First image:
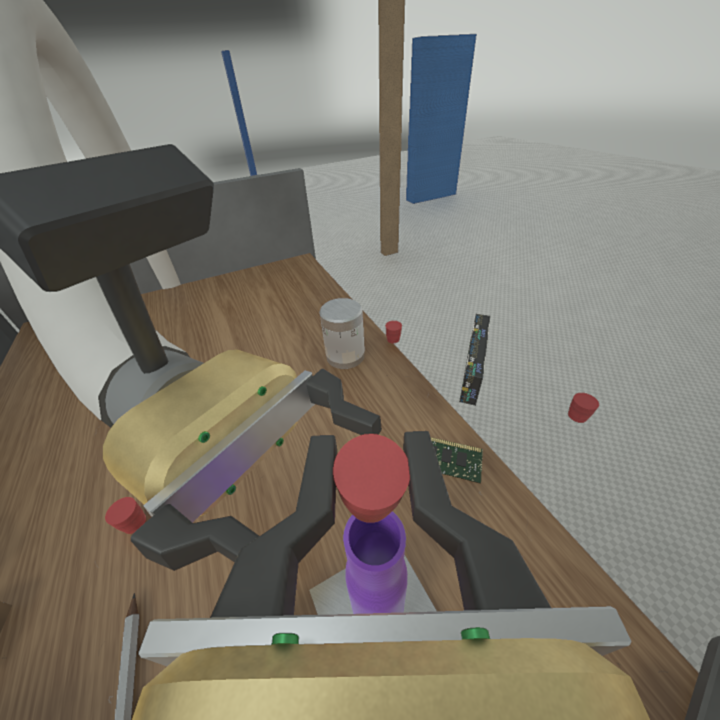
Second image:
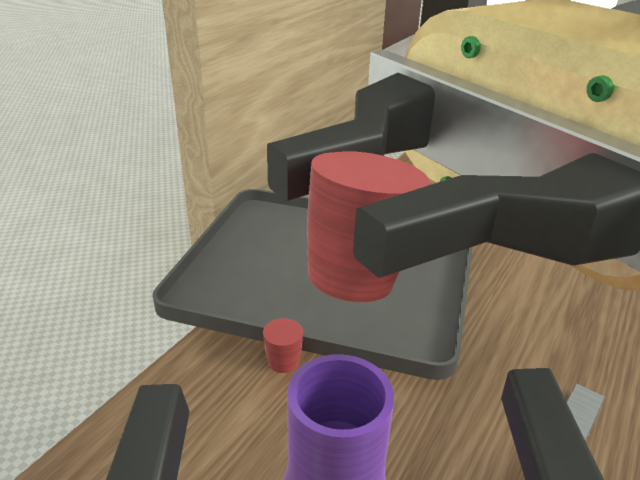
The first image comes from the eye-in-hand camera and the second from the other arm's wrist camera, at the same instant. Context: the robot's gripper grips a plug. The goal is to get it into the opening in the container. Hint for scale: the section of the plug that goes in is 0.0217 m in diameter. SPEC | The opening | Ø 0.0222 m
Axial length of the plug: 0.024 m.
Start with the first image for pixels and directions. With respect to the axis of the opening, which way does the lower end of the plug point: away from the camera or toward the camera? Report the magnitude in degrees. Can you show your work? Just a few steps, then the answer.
If it were straight, the plug would be seen about 26° from end-on
It's seen about 17° from end-on
Its top leans 26 - 17 = 9° toward the camera, so its lower end points away from the camera
So: away, 9 deg
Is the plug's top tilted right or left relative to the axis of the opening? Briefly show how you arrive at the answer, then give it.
Lower end at (369, 495)
20 mm back along its center line: (371, 474)
If it were straight, that would be at (368, 464)
The difference has a component of 2.7 px right
At about 3.18 px/mm, that's 2.7 / 3.18 = 0.8 mm
Its top leans asin(0.8 / 20) = 2° that way, so its lower end points left
So: right
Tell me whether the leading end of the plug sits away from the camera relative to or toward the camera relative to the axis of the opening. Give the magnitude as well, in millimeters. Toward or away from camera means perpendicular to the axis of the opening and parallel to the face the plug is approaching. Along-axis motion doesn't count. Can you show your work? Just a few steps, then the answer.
The first image: lower end at (369, 495), opening at (374, 536)
The second image: lower end at (350, 279), opening at (340, 392)
Let g be the gap along the axis, d the offset away from the first image's camera, and s the offset to the right in the first image
s ≈ -0.9 mm
In the first image it looks 12.8 mm out along the axis: 0.36 g + 0.93 d + 0.01 s = 12.8
In the second image it looks 23.3 mm out along the axis: 0.67 g - 0.47 d + 0.58 s = 23.3
Solving: g = 35.6 mm, d = 0.0 mm
So: 0.0 mm
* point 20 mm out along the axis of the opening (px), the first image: (373, 515)
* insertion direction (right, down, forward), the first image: [0.06, 0.76, 0.65]
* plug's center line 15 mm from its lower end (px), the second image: (362, 214)
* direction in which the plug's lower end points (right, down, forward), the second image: [-0.14, 0.89, 0.43]
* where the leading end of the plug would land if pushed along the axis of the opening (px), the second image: (342, 395)
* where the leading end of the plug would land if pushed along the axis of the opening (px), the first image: (372, 535)
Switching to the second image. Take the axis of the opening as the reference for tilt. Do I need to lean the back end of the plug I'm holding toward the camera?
Yes.
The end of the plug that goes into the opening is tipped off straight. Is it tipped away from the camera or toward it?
toward
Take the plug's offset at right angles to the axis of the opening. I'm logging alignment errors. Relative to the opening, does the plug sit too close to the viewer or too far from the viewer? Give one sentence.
It sits too close to the viewer.
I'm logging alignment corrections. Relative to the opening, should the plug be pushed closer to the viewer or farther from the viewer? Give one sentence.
It should be pushed farther from the viewer.
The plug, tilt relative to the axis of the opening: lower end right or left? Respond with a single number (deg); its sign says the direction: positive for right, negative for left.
-6
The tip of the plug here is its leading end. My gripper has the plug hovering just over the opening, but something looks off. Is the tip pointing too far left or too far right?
Too far left.
